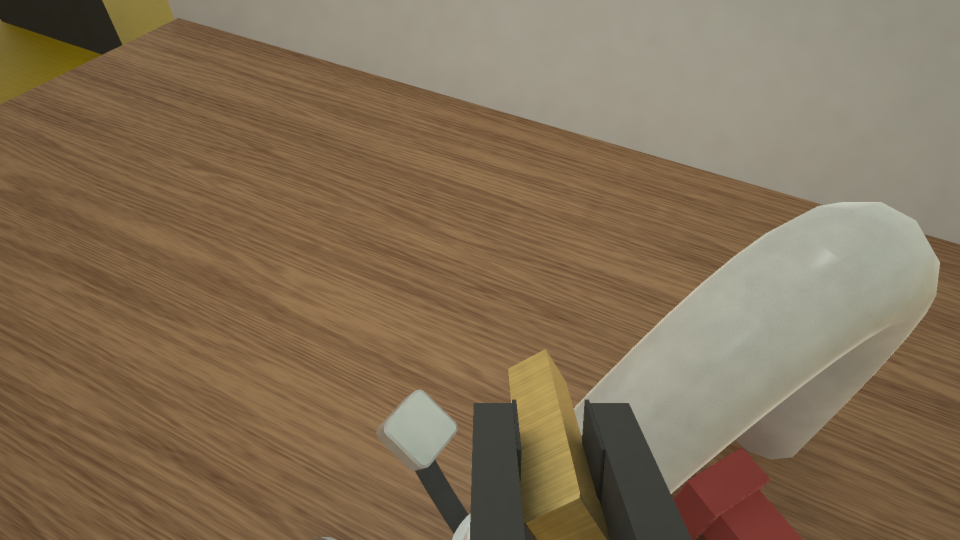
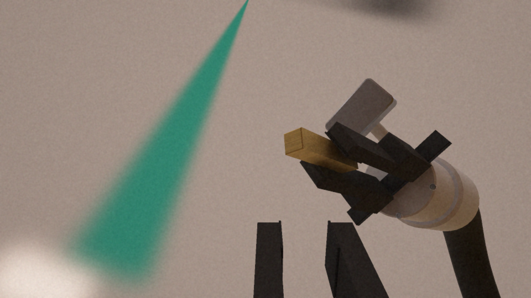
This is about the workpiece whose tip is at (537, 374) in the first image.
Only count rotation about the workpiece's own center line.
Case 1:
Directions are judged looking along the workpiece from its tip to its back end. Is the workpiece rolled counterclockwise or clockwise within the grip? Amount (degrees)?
Clockwise, 31°
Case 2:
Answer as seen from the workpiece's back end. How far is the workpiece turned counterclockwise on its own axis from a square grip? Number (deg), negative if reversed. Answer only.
31
